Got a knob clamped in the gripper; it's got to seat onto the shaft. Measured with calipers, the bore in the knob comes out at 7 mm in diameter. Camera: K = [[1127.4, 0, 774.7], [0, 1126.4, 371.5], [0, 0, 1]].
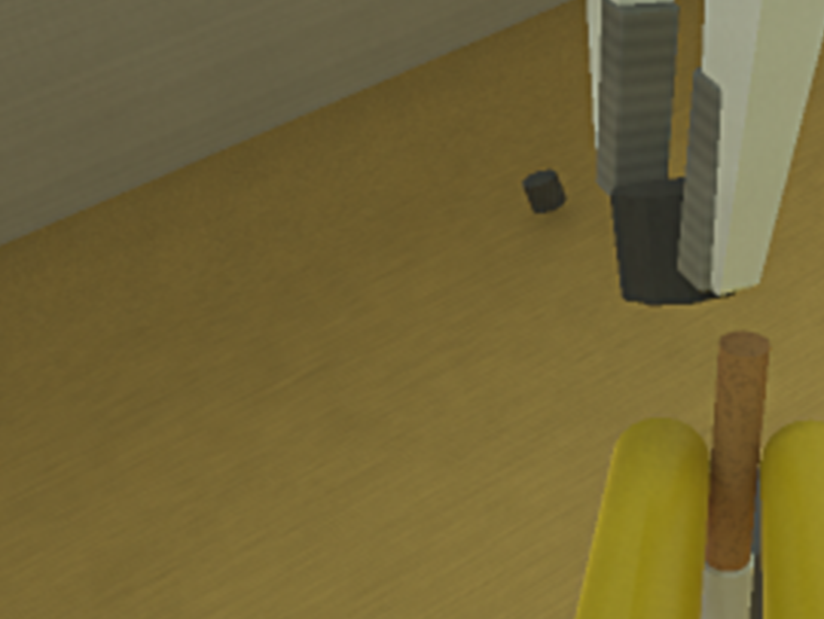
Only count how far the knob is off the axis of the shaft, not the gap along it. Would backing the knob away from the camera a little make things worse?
Yes
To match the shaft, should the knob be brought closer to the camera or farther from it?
Closer
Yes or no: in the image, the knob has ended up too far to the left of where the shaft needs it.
Yes
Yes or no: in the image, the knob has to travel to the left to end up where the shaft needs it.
No
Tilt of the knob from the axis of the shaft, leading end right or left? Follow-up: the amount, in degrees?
Right, 8 degrees
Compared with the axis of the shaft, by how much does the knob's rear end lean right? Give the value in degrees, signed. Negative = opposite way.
-8
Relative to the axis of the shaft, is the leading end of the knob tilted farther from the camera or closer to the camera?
Closer
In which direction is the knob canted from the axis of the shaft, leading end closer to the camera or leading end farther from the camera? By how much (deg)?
Closer, 15 degrees
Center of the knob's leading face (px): (683, 290)
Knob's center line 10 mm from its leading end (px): (675, 214)
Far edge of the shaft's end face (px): (744, 331)
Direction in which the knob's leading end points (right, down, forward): [0.07, 0.95, 0.30]
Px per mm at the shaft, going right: 7.7
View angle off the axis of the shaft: 60 degrees
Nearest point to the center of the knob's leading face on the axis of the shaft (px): (747, 306)
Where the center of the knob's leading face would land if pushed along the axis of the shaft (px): (681, 327)
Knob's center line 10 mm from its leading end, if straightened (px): (686, 220)
